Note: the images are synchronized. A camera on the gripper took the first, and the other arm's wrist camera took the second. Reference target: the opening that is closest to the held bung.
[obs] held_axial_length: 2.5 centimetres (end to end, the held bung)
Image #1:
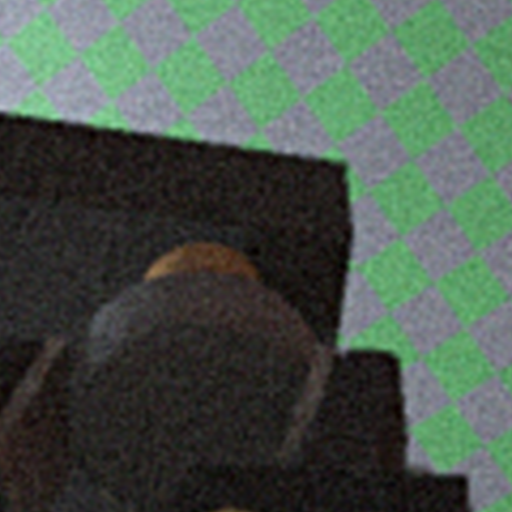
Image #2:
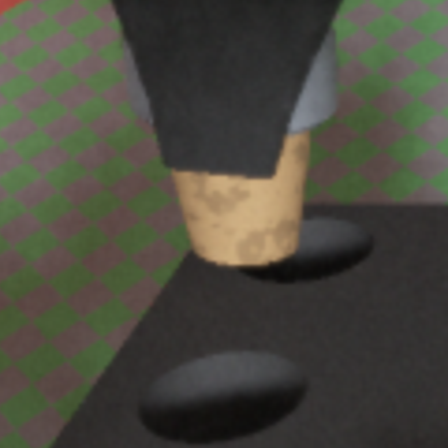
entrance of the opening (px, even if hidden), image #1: (210, 354)
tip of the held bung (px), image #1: (203, 298)
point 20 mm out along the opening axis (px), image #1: (196, 433)
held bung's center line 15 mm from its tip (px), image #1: (200, 370)
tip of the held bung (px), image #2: (245, 242)
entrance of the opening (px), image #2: (304, 249)
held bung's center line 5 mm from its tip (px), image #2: (242, 202)
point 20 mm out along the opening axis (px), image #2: (272, 83)
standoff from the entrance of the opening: 0.16 cm
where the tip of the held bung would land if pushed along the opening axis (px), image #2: (247, 254)
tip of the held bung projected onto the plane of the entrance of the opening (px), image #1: (204, 293)
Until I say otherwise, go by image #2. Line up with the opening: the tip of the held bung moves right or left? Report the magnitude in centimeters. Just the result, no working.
0.66 cm right
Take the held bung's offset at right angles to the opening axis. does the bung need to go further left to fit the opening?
no
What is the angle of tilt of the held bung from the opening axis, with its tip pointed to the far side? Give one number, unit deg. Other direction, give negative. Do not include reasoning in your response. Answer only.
-1
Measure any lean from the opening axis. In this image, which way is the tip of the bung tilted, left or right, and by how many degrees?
Left, 8 degrees
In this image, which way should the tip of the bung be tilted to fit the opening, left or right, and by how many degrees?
Right, 8 degrees
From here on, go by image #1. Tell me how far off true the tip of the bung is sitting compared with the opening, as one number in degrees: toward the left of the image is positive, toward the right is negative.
4°
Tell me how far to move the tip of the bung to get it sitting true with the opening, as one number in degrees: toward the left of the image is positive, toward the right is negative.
-4°
